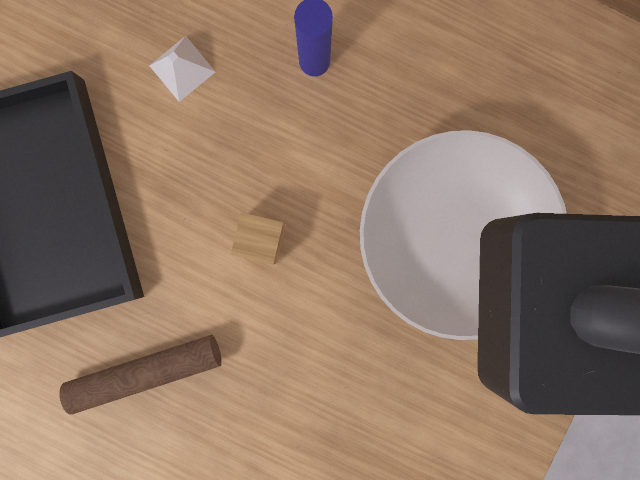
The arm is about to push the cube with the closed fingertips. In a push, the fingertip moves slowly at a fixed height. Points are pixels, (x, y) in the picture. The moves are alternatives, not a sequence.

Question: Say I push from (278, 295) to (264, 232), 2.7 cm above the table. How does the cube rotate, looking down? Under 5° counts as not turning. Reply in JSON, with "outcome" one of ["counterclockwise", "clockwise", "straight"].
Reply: {"outcome": "counterclockwise"}

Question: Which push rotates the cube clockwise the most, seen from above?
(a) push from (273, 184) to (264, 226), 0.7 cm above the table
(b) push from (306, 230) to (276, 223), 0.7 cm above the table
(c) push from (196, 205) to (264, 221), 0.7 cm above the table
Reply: (c)
